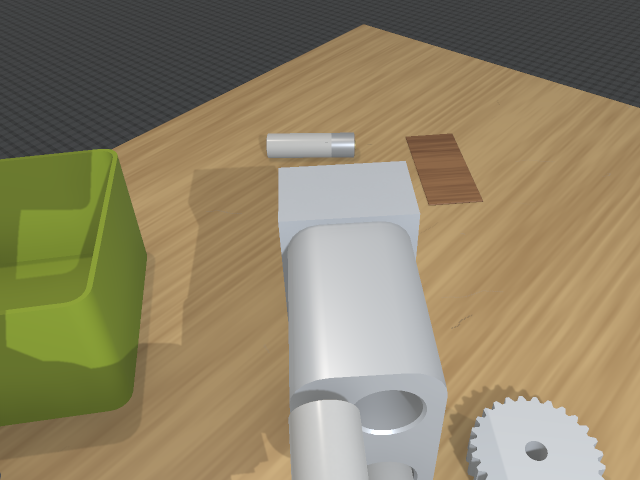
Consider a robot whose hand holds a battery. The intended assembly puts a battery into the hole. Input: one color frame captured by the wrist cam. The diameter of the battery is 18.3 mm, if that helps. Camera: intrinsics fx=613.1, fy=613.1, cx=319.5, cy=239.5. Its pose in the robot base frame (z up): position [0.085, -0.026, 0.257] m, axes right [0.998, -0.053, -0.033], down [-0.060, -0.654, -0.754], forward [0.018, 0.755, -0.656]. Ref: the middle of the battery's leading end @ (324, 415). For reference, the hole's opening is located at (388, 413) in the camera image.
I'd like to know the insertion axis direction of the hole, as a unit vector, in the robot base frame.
[0.01, 1.00, 0.00]
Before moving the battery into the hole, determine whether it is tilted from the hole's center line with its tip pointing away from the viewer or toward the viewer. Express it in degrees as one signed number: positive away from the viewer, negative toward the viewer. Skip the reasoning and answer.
-8
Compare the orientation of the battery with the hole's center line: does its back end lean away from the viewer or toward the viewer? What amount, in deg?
Away, 8 deg
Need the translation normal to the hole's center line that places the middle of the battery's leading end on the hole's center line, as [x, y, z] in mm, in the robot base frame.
[17.4, -0.1, -9.3]
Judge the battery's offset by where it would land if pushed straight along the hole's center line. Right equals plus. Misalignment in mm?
-16.8 mm
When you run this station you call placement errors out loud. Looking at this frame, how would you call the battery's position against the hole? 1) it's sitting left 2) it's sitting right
1
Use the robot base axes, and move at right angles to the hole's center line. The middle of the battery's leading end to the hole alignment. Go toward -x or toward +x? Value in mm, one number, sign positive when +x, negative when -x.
17.4
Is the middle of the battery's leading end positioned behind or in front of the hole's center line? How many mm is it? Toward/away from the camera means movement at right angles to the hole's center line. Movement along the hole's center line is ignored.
In front, 10.5 mm
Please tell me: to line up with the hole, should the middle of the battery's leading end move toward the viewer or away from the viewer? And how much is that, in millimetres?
Away, 10.5 mm
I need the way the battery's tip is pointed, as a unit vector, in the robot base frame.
[-0.02, 0.99, 0.14]
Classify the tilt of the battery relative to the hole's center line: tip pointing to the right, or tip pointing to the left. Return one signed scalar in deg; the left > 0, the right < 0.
1
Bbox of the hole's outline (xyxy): [352, 392, 423, 433]
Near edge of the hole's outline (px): (386, 392)
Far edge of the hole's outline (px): (388, 432)
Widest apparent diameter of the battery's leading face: 71 px
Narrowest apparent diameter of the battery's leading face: 31 px
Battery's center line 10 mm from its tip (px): (327, 453)
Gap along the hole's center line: 5.4 mm
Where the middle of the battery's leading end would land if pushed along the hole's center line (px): (323, 397)
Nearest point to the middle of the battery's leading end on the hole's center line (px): (390, 430)
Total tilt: 8 deg
